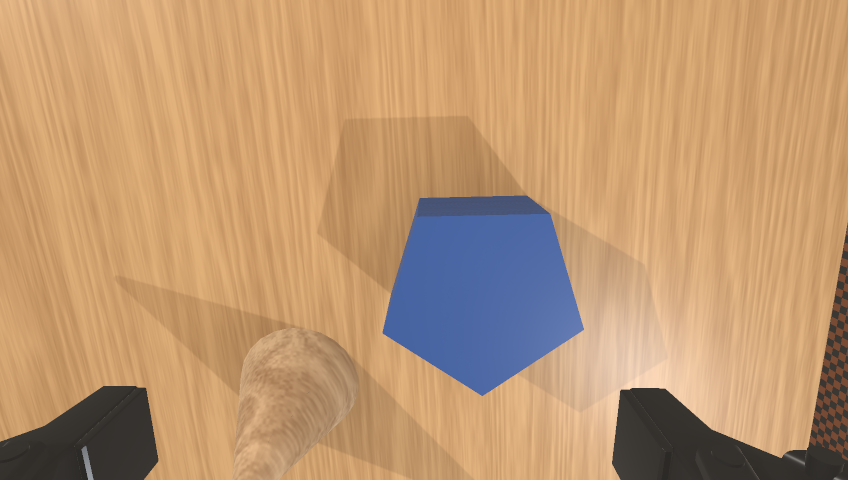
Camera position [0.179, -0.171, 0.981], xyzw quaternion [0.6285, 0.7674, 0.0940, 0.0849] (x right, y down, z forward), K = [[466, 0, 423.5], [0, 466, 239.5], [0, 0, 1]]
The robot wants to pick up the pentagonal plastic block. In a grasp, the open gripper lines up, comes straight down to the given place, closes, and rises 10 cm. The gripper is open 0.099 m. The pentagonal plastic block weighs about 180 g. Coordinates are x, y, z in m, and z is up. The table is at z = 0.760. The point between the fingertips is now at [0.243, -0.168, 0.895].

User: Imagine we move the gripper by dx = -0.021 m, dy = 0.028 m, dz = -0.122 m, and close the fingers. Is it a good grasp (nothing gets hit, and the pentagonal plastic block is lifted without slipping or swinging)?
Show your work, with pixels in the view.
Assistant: Open fingertips: [368, 228] and [584, 228]
Their height above the table: 0.013 m
Way in: clear.
The fingers overlap it by 0.032 m from their tips.
Width at the pads: 0.064 m
Once gripped, the pads press on it about 20° from head-on.
Weight: about 180 g
Center of mass: [477, 282], 0.022 m horizontally from the middle of where it's gripped
The pads can hold that.
Answer: Yes
